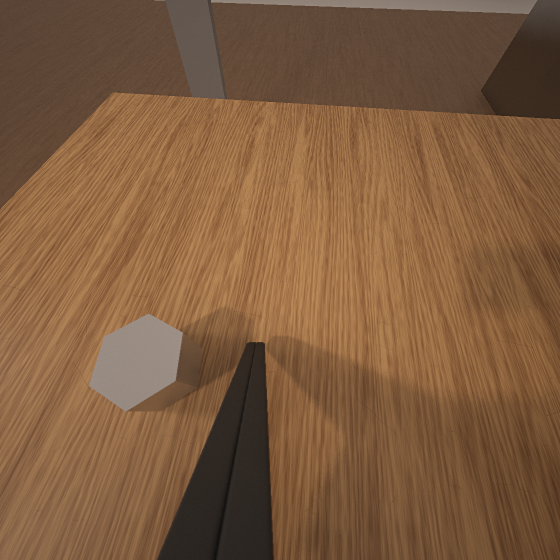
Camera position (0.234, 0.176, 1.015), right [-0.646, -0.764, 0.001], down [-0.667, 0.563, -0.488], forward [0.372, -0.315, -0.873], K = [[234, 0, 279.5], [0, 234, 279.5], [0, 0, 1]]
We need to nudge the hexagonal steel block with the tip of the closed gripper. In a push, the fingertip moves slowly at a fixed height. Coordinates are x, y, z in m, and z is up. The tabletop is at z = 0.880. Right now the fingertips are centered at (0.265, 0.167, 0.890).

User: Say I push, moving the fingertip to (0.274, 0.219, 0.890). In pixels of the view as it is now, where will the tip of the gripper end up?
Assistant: (154, 404)

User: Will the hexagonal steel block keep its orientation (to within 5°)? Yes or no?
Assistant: No
